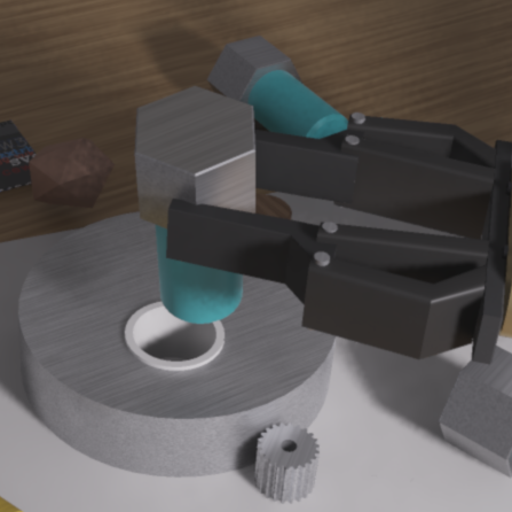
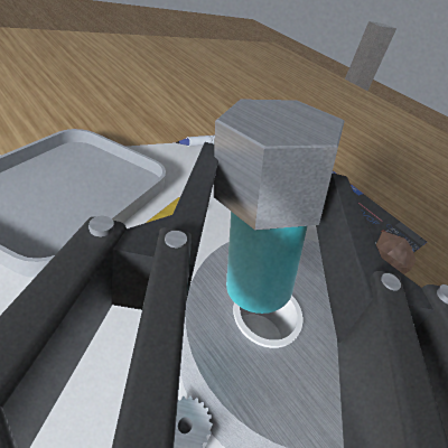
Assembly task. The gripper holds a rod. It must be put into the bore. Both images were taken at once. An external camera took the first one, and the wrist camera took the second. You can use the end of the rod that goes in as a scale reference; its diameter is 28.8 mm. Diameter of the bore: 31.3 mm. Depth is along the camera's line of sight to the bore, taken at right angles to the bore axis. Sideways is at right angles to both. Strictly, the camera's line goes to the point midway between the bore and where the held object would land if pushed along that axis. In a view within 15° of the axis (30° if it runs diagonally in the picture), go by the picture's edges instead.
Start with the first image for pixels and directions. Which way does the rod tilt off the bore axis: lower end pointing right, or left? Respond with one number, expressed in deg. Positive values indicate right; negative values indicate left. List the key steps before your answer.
Lower end at (201, 295)
50 mm back along its center line: (197, 193)
If it were straight, that would be at (209, 178)
The difference has a component of 10.9 px left
At about 3.07 px/mm, that's 10.9 / 3.07 = 3.6 mm
Its rear end leans asin(3.6 / 50) = 4° that way, so its lower end points right
=> 4

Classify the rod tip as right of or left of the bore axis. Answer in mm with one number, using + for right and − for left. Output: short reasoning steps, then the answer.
Lower end at (201, 295), bore at (174, 332)
Gap along the axis ≈ 31.8 mm
Pushed straight in, it lands at (197, 362)
Its miss has a component of 23.9 px right
Scale that way ≈ 2.71 px/mm
Offset = 23.9 / 2.71 = 8.8 mm
=> 8.8

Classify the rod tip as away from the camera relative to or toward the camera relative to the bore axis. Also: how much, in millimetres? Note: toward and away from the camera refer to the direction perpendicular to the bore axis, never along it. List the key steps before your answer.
The first image: lower end at (201, 295), bore at (174, 332)
The second image: lower end at (259, 287), bore at (269, 311)
Let g be the gap along the axis, d the offset away from the first image's camera, and s the offset to the right in the first image
s ≈ 8.8 mm
In the first image it looks 13.4 mm out along the axis: 0.75 g + 0.66 d - 0.01 s = 13.4
In the second image it looks -8.1 mm across the axis (right is positive): 0.83 d + 0.55 s = -8.1
Solving: g = 31.7 mm, d = -15.6 mm
=> Toward, 15.6 mm

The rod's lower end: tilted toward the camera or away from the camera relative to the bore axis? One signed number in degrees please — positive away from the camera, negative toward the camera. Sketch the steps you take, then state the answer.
If it were straight, the rod would be seen about 50° from end-on
It's seen about 41° from end-on
Its rear end leans 50 - 41 = 9° toward the camera, so its lower end points away from the camera
=> 9

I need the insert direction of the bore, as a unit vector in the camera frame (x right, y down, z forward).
[-0.07, 0.82, 0.57]

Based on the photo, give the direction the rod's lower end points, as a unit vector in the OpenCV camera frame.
[0.00, 0.72, 0.69]

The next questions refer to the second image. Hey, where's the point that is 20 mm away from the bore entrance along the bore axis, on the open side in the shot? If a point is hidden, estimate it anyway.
(280, 287)

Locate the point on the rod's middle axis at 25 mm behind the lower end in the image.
(265, 245)

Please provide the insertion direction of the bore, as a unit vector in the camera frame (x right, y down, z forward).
[-0.26, 0.78, 0.56]

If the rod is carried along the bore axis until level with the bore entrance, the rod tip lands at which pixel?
(242, 328)
